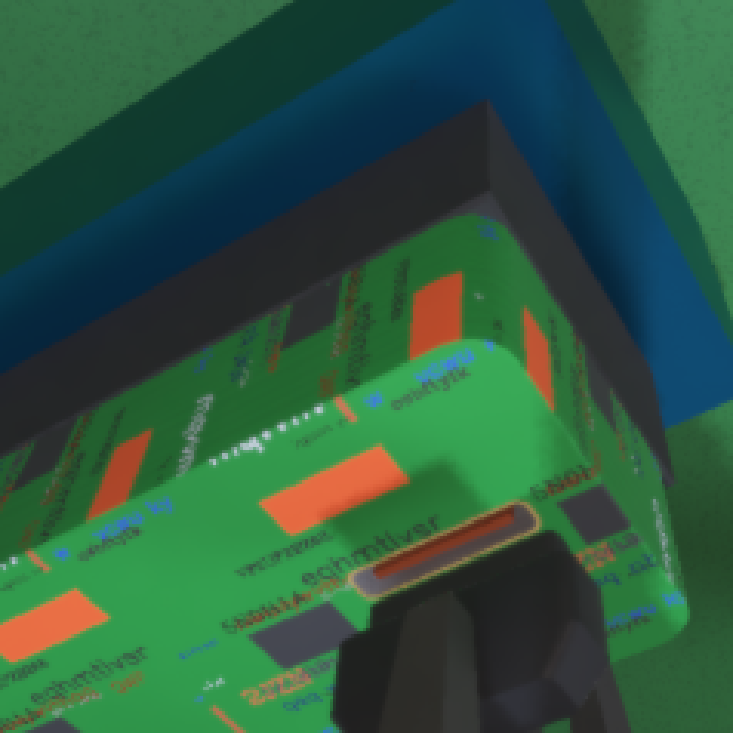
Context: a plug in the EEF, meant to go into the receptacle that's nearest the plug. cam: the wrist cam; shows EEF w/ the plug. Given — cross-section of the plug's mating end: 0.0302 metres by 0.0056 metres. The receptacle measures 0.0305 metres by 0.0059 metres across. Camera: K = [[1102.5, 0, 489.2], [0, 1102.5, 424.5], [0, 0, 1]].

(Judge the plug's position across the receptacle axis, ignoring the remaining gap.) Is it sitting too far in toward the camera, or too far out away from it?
Too far in toward the camera
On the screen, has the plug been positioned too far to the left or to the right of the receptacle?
It has been positioned too far to the right.
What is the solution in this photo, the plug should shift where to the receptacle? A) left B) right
A
